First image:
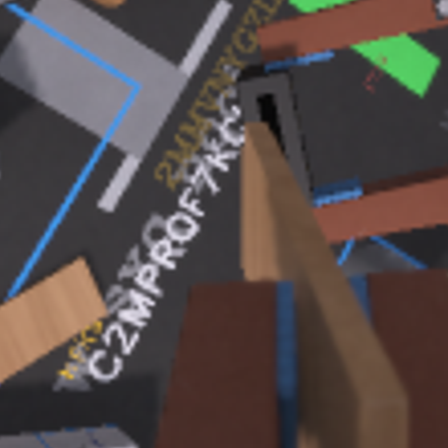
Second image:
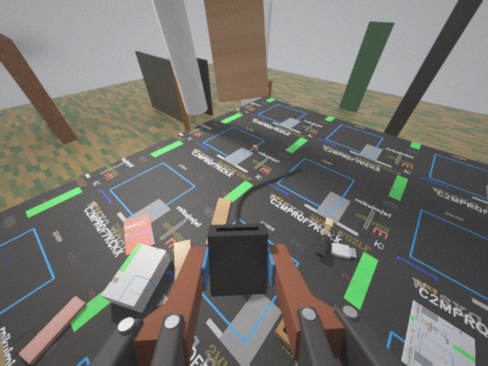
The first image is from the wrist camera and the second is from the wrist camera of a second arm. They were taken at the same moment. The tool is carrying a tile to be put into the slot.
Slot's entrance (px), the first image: x=275, y=145
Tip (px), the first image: x=253, y=191
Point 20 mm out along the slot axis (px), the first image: x=274, y=159
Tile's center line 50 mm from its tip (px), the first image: x=295, y=310
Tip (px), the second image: x=243, y=99
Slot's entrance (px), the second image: x=237, y=229
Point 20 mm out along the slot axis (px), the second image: x=237, y=196
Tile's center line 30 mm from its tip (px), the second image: x=235, y=23
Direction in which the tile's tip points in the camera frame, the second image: [0.11, 0.91, 0.39]
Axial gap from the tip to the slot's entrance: 69.7 mm
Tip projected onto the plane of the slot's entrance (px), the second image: x=243, y=226
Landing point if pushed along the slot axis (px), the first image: x=261, y=132
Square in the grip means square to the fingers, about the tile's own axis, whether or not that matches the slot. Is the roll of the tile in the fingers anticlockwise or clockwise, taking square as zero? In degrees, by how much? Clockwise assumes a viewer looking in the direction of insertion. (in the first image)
Clockwise, 3°
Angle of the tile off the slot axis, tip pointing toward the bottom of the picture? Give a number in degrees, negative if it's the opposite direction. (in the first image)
-5
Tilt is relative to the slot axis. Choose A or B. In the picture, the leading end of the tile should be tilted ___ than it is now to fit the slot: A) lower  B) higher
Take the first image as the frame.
A
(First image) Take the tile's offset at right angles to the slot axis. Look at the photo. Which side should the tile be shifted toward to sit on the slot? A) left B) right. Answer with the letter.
B
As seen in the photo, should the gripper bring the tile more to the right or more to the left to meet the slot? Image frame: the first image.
It should bring it more to the right.
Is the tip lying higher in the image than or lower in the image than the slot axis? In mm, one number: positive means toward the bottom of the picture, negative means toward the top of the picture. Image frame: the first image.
-2.9
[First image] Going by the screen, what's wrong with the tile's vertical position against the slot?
It's high
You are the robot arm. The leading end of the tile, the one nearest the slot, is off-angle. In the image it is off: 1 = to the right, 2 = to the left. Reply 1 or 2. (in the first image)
2
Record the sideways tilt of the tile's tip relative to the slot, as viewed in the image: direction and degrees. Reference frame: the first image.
Left, 8°
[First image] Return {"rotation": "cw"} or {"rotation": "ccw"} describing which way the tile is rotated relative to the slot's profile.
{"rotation": "cw"}
